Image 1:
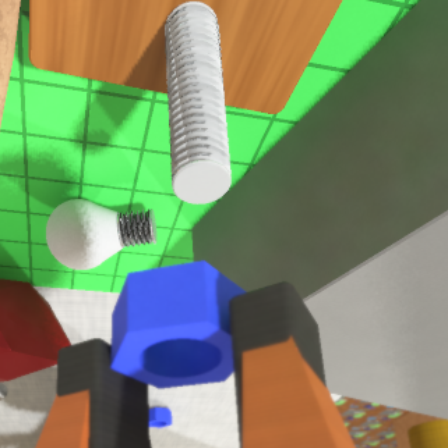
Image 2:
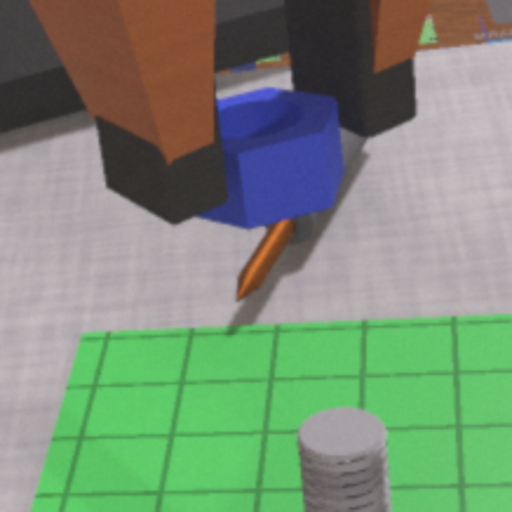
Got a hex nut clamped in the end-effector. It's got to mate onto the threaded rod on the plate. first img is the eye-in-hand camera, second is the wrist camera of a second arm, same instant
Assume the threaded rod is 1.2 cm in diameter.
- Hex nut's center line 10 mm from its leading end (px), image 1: [180, 358]
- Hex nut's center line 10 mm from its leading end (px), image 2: [254, 120]
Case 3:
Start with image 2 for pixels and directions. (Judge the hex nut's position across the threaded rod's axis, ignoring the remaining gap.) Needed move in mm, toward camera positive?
9.1 mm
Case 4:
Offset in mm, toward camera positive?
-9.1 mm
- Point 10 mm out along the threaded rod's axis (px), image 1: [204, 228]
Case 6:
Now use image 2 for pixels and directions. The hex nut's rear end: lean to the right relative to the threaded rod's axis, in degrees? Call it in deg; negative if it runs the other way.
-1.1
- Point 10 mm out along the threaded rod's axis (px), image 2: [335, 367]
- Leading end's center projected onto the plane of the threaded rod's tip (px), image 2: [284, 397]
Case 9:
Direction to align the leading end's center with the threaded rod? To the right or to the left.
Right
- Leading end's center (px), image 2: [263, 193]
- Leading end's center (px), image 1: [178, 302]
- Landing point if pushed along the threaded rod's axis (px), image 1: [171, 146]
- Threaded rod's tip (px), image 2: [340, 430]
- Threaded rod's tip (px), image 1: [201, 185]
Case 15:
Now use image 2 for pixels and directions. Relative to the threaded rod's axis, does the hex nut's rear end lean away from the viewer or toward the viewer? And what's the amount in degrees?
Away, 4.1 deg
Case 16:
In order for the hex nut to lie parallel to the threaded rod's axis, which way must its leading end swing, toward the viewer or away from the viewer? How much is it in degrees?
Away, 4.1 deg
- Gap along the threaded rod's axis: 31.3 mm
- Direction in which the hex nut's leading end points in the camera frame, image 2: [0.17, 0.88, 0.45]
